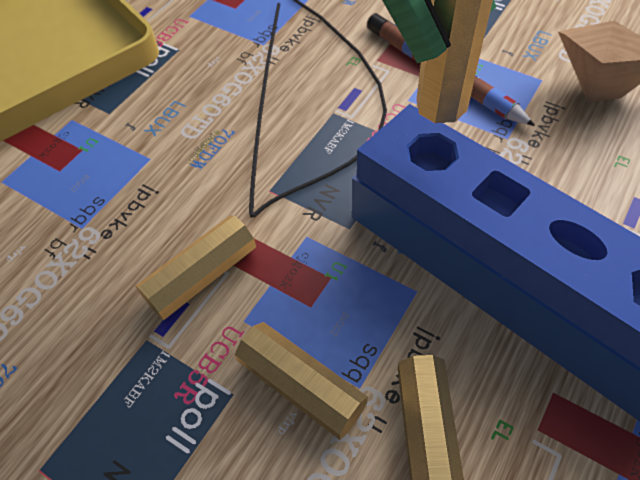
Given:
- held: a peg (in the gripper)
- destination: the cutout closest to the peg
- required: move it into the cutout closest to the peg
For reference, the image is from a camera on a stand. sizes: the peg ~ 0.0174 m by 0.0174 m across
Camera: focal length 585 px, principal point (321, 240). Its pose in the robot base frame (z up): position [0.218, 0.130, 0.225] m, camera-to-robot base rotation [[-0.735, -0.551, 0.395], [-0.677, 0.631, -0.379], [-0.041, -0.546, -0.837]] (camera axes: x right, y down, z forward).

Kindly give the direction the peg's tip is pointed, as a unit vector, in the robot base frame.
[0.00, 0.00, -1.00]
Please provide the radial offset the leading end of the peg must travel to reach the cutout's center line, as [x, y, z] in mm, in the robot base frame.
[0.3, 0.0, 0.0]
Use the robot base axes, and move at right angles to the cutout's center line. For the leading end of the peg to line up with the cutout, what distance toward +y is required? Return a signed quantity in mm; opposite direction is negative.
0.0
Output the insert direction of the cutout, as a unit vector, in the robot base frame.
[0.00, 0.00, -1.00]
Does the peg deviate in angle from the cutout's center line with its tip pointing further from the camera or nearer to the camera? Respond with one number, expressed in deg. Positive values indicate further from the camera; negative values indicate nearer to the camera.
0.1
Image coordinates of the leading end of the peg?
(441, 105)
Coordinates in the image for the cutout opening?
(432, 151)
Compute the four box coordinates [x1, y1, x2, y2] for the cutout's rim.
[409, 134, 456, 169]
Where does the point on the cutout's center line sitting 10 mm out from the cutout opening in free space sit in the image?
(435, 134)
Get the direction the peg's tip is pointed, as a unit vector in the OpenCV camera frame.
[0.04, 0.54, 0.84]
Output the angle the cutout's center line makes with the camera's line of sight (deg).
42.3
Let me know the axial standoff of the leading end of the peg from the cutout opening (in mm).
25.2
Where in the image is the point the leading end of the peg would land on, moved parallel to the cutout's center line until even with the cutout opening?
(433, 151)
